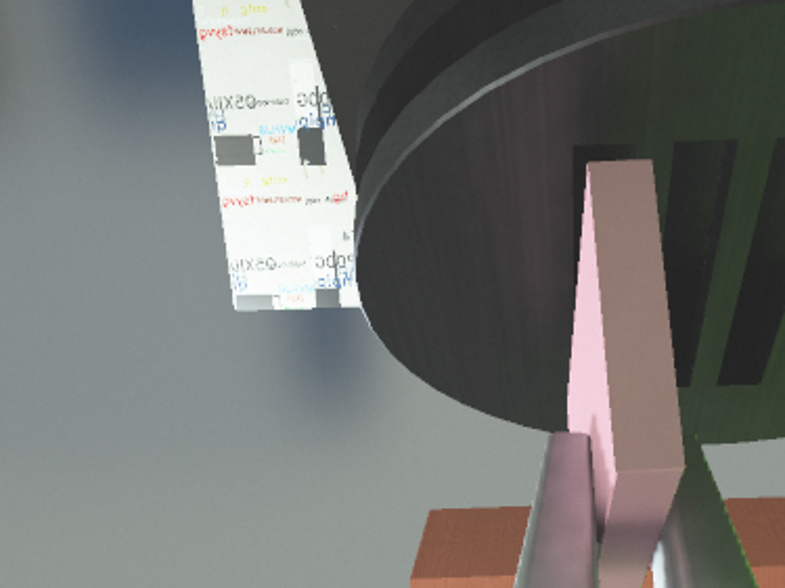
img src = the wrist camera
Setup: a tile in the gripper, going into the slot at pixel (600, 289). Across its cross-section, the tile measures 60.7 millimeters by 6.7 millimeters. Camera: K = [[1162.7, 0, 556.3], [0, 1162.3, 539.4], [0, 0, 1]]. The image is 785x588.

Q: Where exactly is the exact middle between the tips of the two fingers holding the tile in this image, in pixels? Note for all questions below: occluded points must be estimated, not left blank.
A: x=619, y=467

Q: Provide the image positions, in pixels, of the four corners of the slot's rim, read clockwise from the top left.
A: x=572, y=145, x=636, y=143, x=619, y=389, x=575, y=391

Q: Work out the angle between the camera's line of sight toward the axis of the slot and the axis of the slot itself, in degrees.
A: 59 deg

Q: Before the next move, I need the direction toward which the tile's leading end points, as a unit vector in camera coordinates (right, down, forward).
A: [-0.07, -0.95, 0.30]

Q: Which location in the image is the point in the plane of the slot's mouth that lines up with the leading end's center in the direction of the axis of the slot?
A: x=599, y=267

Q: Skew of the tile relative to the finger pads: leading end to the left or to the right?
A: left

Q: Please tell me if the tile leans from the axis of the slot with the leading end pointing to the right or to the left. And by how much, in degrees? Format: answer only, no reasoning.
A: left, 2 deg

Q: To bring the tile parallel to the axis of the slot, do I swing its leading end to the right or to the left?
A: right

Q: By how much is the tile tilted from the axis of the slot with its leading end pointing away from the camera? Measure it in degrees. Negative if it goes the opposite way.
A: -1

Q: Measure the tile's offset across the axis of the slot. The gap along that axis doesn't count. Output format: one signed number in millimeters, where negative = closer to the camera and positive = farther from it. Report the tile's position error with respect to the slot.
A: -5.7

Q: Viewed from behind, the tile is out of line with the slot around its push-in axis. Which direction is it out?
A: Clockwise

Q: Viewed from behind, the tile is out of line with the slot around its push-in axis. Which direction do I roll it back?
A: Counterclockwise
